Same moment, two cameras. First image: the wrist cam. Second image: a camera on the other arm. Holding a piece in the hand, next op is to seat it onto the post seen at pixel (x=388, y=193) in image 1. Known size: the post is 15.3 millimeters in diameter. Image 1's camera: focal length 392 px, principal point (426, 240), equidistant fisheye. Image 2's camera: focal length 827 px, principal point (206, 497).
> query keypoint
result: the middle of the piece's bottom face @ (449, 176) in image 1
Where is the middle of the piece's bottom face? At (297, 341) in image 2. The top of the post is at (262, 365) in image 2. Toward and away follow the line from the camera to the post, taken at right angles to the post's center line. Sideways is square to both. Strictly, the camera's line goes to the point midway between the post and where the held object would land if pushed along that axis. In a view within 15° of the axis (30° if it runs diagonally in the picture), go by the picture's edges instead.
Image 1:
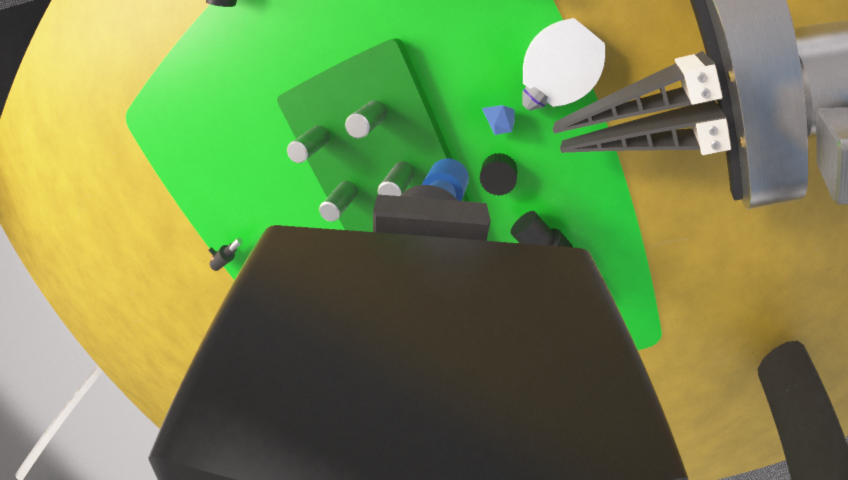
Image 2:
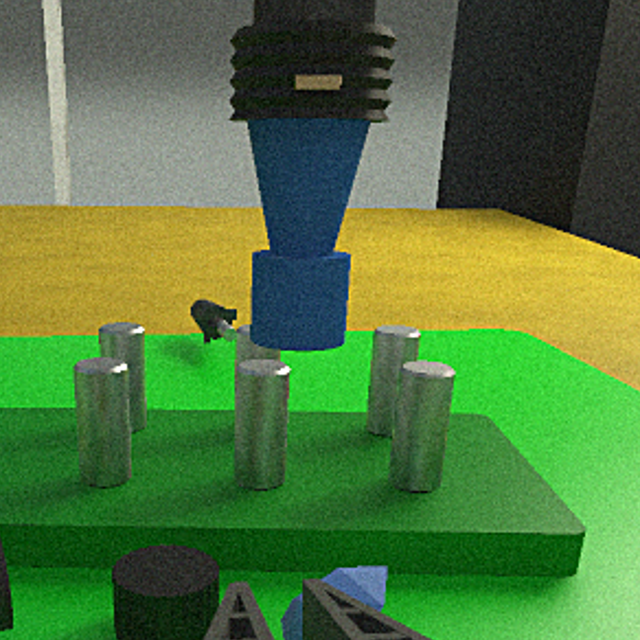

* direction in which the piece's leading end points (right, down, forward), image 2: [-0.01, 0.92, 0.39]
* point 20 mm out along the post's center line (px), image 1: (378, 209)
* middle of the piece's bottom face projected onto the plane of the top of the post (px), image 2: (293, 417)
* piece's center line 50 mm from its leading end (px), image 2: (310, 88)
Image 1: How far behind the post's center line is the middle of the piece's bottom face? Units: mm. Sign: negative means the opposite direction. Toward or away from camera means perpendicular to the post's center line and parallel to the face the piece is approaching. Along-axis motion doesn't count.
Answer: -38.6
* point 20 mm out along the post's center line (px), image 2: (265, 292)
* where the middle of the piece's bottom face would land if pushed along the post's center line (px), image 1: (454, 164)
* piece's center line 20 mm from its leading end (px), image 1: (441, 193)
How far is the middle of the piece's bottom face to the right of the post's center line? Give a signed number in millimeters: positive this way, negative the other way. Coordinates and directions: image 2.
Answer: 8.2
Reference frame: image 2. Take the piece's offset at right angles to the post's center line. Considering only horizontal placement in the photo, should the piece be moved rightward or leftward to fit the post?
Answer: It should be moved leftward.
